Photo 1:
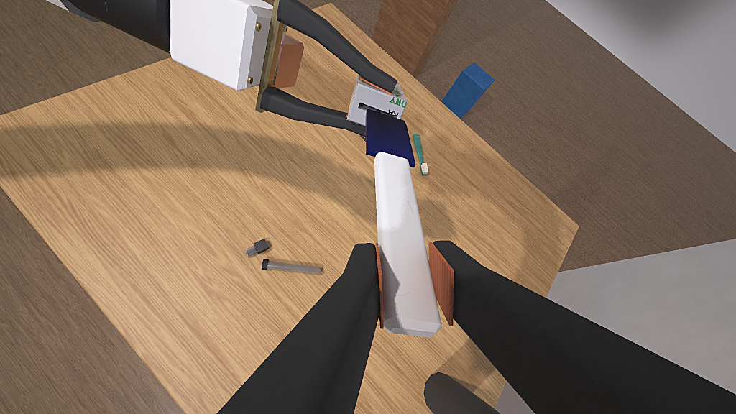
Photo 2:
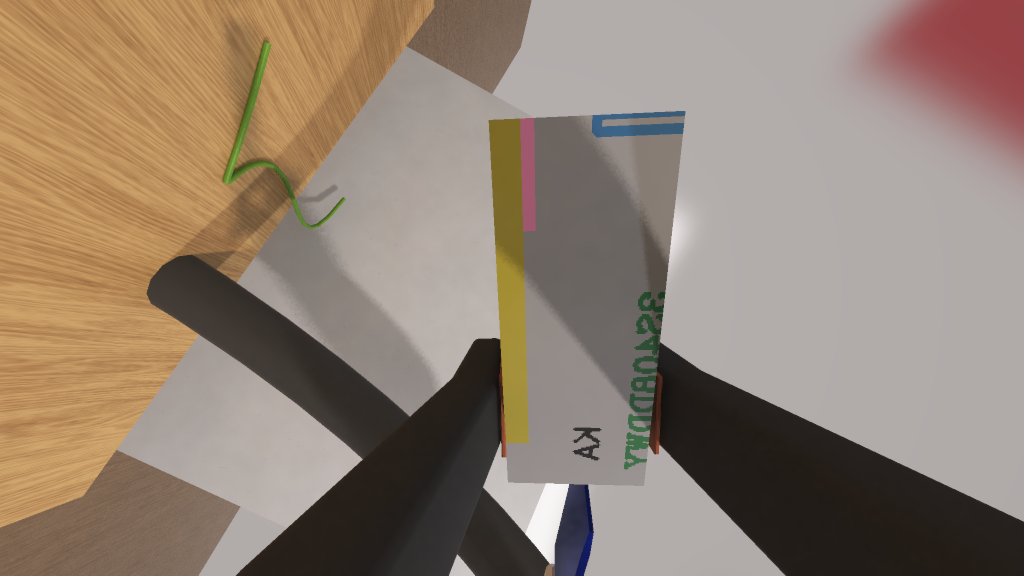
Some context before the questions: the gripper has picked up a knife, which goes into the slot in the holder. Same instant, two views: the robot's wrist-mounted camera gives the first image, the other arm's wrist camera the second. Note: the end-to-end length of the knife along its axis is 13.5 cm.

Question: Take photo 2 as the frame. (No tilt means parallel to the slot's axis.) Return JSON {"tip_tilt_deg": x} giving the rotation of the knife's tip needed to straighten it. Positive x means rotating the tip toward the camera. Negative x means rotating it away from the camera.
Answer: {"tip_tilt_deg": -2}

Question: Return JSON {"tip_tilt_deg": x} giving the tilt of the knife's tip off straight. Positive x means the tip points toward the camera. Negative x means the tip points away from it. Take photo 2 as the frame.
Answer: {"tip_tilt_deg": 2}

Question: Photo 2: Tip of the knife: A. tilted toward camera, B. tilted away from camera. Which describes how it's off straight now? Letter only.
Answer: A

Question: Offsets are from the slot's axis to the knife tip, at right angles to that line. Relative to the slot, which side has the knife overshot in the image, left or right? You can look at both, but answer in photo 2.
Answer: Right

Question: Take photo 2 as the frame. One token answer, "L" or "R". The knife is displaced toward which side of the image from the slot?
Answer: R

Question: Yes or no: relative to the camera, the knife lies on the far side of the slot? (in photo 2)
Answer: Yes

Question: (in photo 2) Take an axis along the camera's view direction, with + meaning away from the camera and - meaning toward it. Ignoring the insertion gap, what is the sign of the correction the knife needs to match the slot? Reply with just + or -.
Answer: -

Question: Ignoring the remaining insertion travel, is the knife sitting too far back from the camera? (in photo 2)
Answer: Yes.

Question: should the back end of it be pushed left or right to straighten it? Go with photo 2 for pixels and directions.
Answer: right

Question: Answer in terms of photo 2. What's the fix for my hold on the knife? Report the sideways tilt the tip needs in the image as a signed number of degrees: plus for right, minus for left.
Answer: -9°
